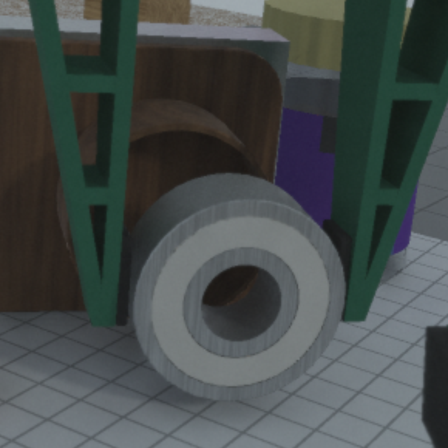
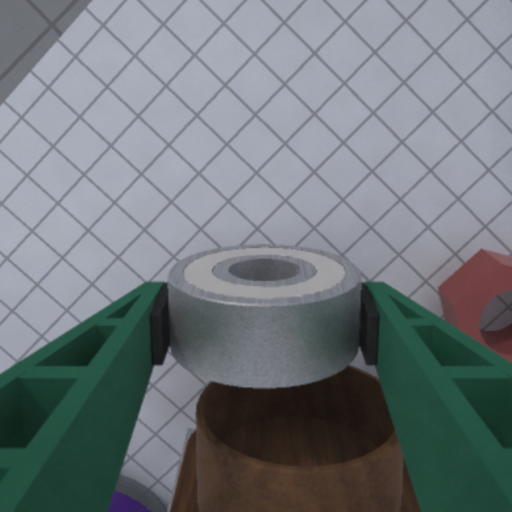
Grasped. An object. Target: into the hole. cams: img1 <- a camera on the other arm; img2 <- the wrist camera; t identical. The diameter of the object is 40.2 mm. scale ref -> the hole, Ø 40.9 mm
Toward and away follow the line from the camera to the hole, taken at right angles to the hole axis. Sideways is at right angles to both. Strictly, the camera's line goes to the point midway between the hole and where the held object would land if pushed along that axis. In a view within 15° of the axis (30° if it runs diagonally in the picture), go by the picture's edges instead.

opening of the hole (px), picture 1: (173, 226)
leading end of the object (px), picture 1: (221, 270)
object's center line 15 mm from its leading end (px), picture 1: (240, 301)
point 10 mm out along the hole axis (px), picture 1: (184, 244)
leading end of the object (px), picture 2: (264, 339)
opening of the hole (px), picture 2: (299, 403)
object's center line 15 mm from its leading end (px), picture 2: (264, 273)
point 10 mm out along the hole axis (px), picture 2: (300, 359)
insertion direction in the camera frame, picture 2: [0.00, 0.98, 0.18]
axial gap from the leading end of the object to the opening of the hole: 12 mm
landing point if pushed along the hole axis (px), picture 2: (264, 391)
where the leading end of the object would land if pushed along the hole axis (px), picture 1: (207, 248)
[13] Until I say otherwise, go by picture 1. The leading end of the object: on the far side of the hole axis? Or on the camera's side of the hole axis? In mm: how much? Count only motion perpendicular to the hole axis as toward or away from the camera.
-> far side, 8 mm
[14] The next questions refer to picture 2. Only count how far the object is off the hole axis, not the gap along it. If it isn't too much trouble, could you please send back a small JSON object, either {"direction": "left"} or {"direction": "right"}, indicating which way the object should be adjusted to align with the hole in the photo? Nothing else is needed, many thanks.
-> {"direction": "right"}
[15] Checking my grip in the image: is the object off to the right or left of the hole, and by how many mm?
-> Left, 8 mm
